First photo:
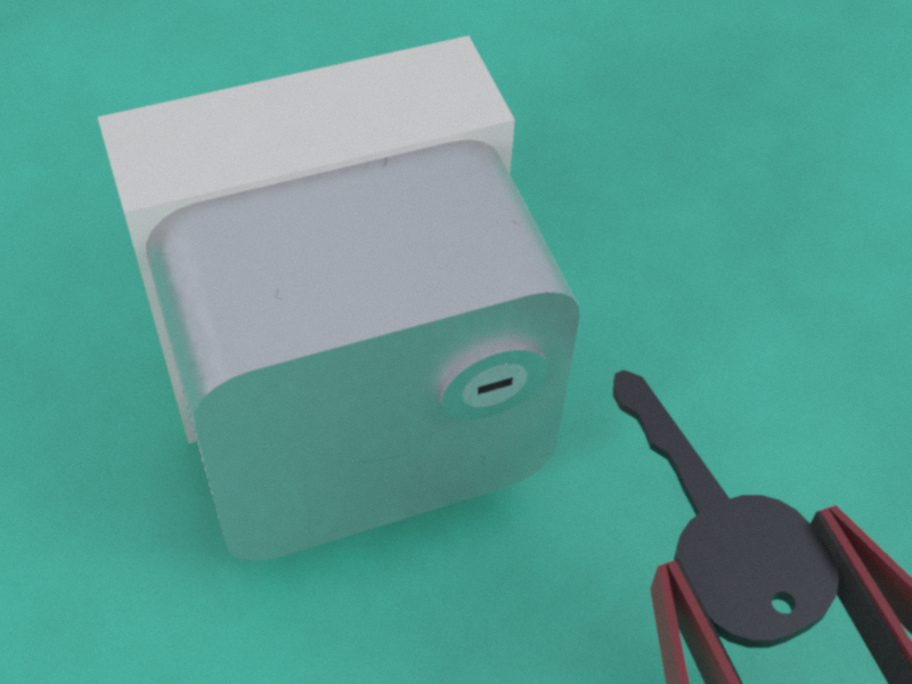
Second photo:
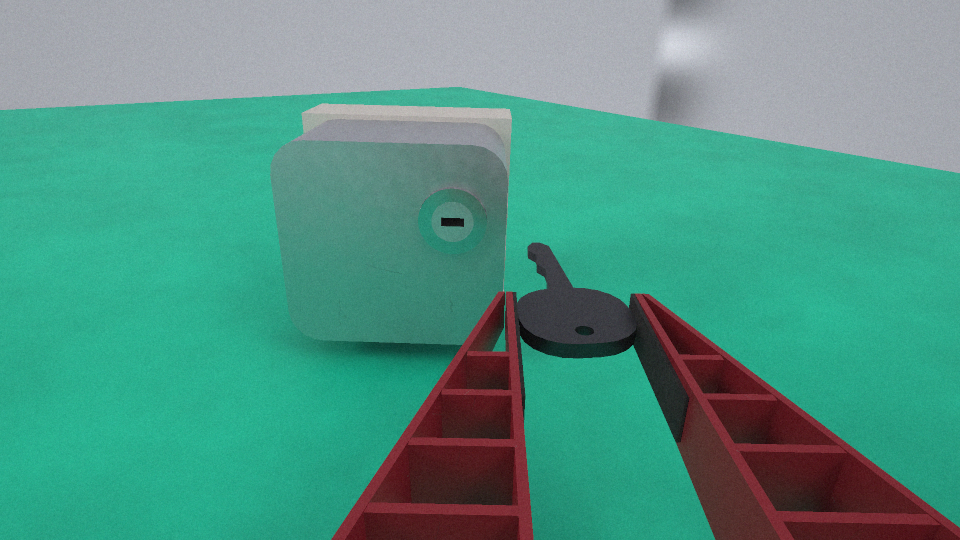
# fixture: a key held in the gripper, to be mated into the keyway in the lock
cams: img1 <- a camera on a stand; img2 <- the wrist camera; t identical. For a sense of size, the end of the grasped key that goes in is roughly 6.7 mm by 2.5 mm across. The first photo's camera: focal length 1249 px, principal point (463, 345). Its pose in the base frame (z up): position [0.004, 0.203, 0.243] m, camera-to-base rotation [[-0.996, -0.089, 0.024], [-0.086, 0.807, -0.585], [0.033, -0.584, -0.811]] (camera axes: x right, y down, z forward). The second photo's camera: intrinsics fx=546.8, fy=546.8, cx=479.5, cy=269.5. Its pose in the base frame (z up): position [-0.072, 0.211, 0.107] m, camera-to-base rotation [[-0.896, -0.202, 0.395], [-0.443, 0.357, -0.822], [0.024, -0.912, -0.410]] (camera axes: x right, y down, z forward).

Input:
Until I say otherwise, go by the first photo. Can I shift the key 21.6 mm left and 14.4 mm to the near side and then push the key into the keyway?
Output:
No. Swing the key's tail end 6.7° left and 2.1° to the near side, pivoting on its tip. Then make that move, and push it straight in.
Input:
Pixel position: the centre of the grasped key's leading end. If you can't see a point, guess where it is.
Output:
(618, 375)
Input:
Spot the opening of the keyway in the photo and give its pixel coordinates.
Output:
(495, 385)
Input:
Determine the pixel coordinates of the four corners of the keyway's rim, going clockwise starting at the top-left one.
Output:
(477, 386), (513, 376), (512, 384), (477, 394)
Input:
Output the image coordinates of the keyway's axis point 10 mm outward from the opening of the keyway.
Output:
(515, 429)
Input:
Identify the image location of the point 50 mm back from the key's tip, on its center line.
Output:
(770, 591)
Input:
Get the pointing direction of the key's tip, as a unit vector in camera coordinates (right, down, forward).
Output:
[-0.46, -0.73, 0.51]
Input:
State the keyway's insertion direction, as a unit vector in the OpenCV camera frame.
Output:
[-0.34, -0.77, 0.54]
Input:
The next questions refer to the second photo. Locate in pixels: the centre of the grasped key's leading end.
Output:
(535, 246)
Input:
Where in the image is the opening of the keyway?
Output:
(452, 222)
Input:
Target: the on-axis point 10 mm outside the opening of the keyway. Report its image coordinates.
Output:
(450, 233)
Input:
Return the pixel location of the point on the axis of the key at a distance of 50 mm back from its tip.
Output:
(579, 330)
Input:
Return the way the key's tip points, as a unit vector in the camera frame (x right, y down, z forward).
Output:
[-0.10, -0.41, 0.91]
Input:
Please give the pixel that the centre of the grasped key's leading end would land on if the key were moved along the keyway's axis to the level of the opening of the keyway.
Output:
(535, 244)
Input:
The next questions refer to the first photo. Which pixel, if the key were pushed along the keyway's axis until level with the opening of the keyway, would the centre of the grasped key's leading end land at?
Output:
(615, 369)
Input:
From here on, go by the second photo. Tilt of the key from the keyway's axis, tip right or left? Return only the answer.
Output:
left
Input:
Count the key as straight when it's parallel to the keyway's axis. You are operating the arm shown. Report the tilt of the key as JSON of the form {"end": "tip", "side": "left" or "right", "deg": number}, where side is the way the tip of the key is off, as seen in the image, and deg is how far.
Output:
{"end": "tip", "side": "left", "deg": 7.1}
